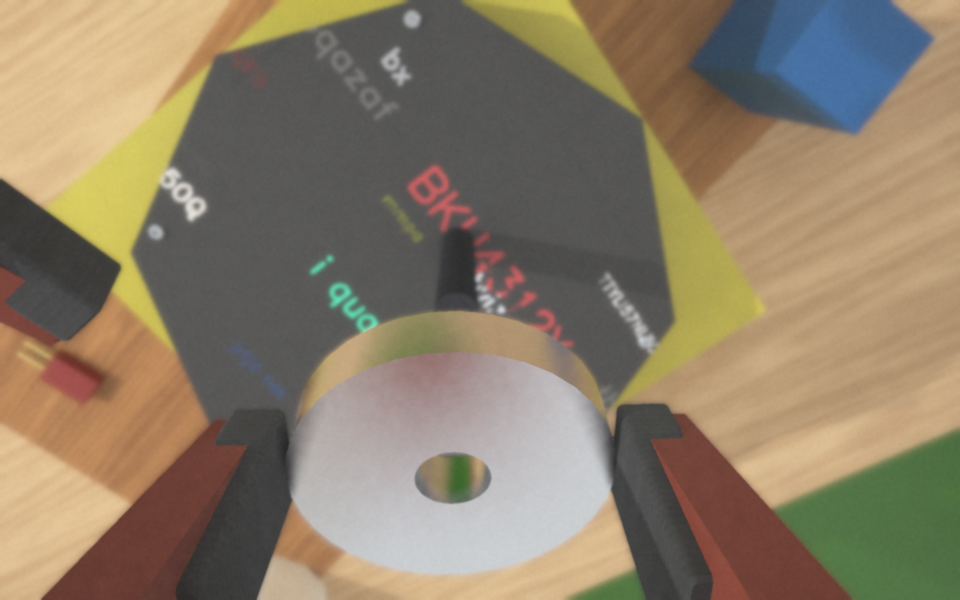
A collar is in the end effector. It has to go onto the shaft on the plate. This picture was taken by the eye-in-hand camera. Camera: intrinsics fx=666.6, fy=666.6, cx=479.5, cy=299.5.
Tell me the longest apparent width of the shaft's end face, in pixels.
45 px
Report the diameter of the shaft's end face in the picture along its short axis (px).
42 px
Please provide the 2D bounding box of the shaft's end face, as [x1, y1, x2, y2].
[433, 293, 479, 335]
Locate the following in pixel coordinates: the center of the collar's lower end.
(452, 432)
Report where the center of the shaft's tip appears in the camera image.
(456, 314)
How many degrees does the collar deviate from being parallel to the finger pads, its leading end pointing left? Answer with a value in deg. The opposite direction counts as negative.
1
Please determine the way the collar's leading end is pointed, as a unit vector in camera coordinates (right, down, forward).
[-0.05, -0.57, 0.82]
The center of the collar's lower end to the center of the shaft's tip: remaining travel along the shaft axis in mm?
47 mm
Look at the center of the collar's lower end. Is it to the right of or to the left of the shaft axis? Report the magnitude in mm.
0 mm
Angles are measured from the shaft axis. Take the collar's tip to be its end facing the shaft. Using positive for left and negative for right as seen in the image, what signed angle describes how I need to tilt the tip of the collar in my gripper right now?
-2°
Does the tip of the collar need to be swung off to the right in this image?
Yes.
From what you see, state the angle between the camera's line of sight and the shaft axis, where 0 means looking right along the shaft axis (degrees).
22°
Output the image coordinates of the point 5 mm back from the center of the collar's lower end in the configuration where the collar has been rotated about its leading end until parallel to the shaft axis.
(451, 452)
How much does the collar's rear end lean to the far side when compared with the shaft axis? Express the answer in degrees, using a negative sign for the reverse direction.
15
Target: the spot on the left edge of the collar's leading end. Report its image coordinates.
(298, 433)
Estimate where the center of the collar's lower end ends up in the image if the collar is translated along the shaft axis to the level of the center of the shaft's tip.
(455, 314)
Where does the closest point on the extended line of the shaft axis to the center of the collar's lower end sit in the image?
(453, 433)
